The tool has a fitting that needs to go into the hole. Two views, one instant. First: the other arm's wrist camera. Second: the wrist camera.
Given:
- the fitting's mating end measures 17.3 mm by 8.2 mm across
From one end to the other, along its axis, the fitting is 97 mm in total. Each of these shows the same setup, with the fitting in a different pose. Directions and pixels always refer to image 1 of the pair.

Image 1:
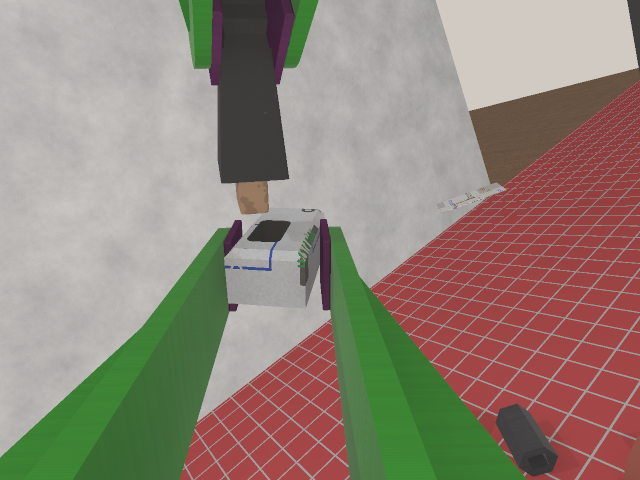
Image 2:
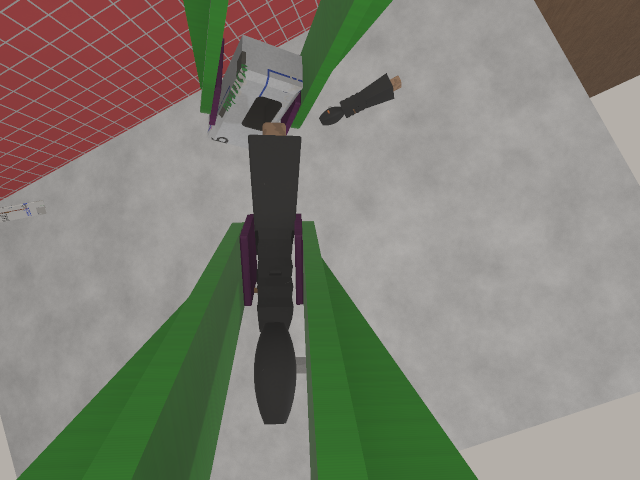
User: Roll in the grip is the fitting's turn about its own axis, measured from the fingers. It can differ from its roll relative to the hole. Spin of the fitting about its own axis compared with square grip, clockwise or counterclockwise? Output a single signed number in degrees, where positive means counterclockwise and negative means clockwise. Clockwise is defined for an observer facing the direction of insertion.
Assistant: -4

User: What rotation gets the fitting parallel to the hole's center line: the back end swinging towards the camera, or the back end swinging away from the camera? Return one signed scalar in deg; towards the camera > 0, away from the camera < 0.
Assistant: 0

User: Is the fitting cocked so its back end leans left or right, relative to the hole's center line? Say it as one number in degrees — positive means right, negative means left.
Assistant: 0

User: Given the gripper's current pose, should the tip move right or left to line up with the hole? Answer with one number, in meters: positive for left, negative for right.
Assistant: -0.005
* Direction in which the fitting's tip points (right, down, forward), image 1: [0.01, 0.93, 0.36]

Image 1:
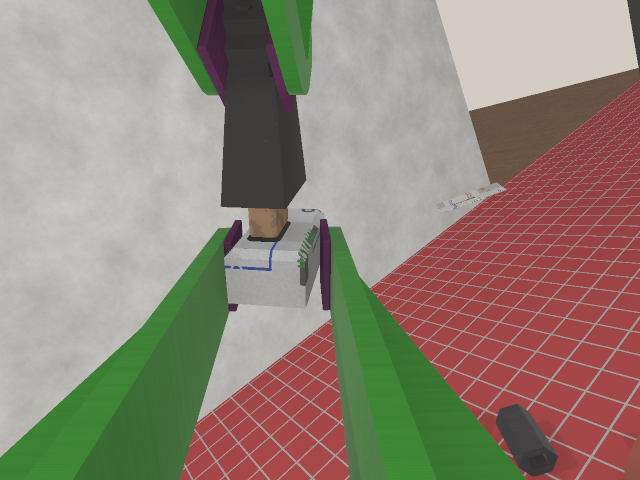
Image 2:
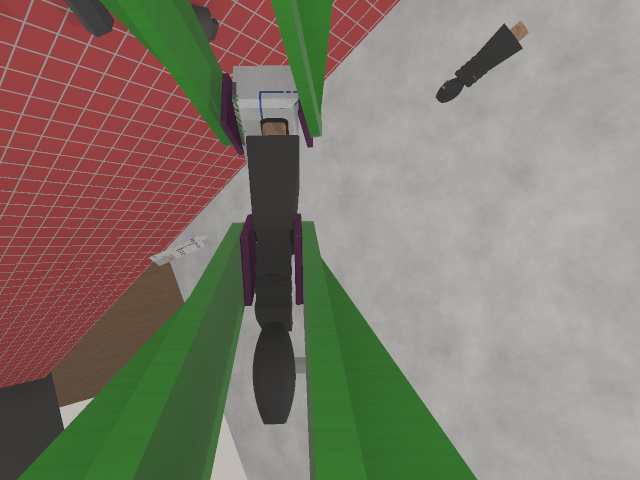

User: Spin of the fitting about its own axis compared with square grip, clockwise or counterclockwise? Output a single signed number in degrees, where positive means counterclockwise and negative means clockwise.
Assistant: 0

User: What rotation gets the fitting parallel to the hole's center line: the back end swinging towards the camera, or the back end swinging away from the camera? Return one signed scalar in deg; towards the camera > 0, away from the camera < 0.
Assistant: 0

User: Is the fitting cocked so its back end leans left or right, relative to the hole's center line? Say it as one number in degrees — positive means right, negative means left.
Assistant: 0

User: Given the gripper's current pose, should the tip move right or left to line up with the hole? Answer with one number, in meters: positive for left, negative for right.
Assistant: 0.000
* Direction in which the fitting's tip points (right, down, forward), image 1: [0.01, 0.93, 0.36]
